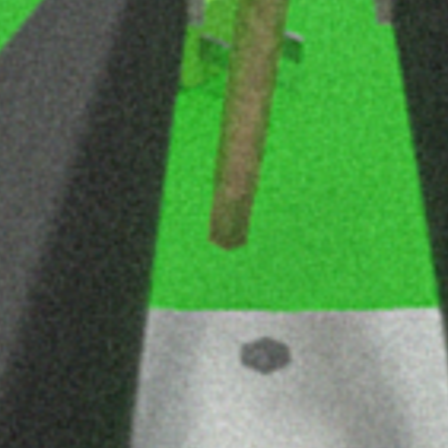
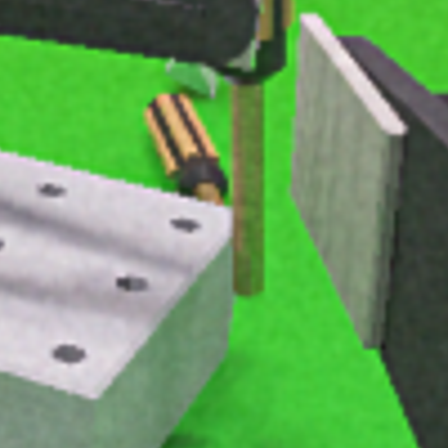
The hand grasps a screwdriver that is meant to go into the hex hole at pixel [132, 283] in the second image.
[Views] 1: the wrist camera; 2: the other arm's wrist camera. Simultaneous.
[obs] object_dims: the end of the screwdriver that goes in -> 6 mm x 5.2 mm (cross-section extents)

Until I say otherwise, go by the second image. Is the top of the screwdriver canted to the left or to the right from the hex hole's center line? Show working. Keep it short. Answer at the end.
Tip at [247, 290]
30 mm back along its center line: [247, 145]
If it were straight, that would be at [269, 139]
The difference has a component of 21.8 px to the left
At about 5.74 px/mm, that's 21.8 / 5.74 = 3.8 mm
Its top leans asin(3.8 / 30) = 7° that way, so its tip points to the right
Answer: Left
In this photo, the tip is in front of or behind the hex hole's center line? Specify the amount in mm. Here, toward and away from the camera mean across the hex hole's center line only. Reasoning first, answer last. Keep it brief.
The second image: tip at [247, 290], hex hole at [132, 283]
The first image: tip at [227, 238], hex hole at [265, 355]
Let g be the gap along the axis, d the offset away from the second image's camera, and s the offset to the right in the second image
s ≈ 21.0 mm
In the second image it looks 1.0 mm out along the axis: 0.88 g + 0.47 d - 0.02 s = 1.0
In the first image it looks -4.9 mm across the axis (right is positive): -0.97 d - 0.26 s = -4.9
Solving: g = 1.9 mm, d = -0.6 mm
Answer: In front, 0.6 mm
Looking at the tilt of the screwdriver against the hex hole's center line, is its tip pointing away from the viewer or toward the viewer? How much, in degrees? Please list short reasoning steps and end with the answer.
If it were straight, the screwdriver would be seen about 62° from end-on
It's seen about 56° from end-on
Its top leans 62 - 56 = 6° toward the viewer, so its tip points away from the viewer
Answer: Away, 6°
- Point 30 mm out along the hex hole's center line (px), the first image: [263, 150]
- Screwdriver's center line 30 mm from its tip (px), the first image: [255, 55]
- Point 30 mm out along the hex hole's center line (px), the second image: [149, 133]
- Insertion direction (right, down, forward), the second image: [-0.07, 0.95, 0.32]
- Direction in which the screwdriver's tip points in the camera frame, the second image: [0.08, 0.92, 0.39]
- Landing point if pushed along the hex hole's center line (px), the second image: [246, 299]
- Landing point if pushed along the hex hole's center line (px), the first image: [227, 248]
